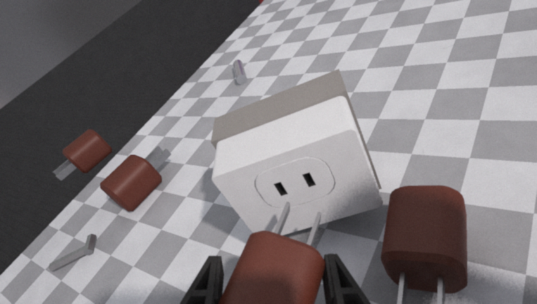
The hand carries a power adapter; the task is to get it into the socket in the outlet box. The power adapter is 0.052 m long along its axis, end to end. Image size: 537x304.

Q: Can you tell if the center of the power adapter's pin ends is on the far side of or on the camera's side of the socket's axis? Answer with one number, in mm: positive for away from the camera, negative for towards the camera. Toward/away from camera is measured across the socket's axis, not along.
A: 2
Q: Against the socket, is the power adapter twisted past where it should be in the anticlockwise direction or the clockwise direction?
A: clockwise
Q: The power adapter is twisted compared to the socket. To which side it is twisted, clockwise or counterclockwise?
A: Clockwise
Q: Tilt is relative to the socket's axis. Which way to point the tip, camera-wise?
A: Away from the camera.
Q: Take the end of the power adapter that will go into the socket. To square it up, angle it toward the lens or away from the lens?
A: Away from the lens
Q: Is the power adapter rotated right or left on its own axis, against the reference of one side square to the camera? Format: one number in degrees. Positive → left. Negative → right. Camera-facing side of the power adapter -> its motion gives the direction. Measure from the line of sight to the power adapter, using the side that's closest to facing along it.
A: 8
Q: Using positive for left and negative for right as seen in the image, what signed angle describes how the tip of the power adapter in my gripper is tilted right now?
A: -24°
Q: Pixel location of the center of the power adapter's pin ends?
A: (303, 210)
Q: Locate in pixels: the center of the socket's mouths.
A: (294, 184)
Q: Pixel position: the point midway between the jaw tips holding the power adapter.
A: (272, 264)
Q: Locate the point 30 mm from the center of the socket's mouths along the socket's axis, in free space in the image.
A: (300, 244)
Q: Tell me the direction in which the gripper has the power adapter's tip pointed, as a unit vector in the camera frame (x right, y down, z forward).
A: [0.37, -0.73, 0.58]
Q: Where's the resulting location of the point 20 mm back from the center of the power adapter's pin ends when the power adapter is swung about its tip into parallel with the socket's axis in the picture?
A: (308, 254)
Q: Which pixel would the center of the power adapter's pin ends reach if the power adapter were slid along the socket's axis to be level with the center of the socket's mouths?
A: (301, 187)
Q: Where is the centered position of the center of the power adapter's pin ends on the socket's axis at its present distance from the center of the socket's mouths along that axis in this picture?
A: (297, 207)
